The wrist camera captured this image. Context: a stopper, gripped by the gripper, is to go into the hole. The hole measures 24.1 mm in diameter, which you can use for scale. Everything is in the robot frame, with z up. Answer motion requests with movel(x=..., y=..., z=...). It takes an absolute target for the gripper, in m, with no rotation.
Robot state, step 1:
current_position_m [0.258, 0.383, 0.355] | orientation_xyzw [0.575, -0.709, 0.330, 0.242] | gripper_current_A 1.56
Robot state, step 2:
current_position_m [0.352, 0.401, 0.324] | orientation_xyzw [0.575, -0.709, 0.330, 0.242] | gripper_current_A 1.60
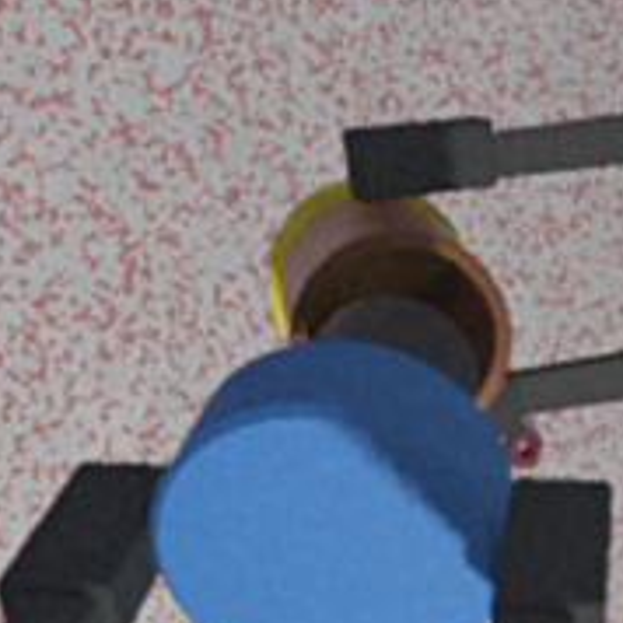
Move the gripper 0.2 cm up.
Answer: movel(x=0.352, y=0.401, z=0.326)
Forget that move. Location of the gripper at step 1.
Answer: [0.258, 0.383, 0.355]
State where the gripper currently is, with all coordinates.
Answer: [0.352, 0.401, 0.324]
